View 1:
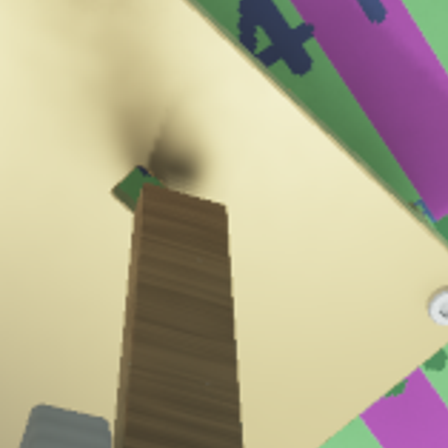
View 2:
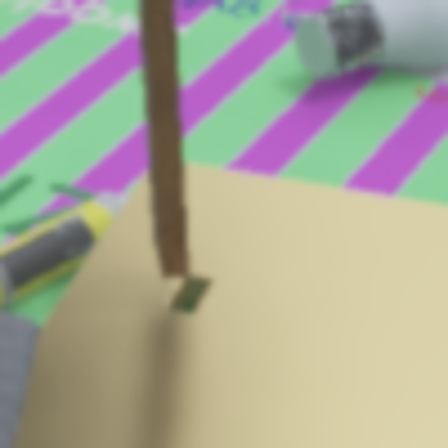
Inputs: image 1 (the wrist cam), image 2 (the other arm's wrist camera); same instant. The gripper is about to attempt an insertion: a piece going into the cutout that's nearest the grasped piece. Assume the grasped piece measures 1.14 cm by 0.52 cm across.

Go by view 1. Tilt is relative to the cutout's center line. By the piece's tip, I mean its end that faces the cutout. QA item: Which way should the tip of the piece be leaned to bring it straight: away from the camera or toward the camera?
The tip should be leaned 6.4° toward the camera.
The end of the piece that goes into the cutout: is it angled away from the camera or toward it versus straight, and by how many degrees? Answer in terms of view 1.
Away from the camera, 6.4°
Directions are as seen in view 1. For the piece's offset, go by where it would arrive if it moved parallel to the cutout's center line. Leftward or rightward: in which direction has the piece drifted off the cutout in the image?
Rightward
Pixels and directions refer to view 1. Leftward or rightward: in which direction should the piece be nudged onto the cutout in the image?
Leftward
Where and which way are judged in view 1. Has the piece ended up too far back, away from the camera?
No
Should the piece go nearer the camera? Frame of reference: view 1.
No
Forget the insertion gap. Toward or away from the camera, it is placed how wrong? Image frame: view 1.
Too much toward the camera
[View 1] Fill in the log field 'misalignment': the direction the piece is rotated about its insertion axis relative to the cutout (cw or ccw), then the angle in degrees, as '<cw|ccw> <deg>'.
ccw 28.2
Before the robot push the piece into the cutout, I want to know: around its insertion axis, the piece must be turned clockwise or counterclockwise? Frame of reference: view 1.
Clockwise
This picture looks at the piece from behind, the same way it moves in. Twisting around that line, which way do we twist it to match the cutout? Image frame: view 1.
Clockwise.
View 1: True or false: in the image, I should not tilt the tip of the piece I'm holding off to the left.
False
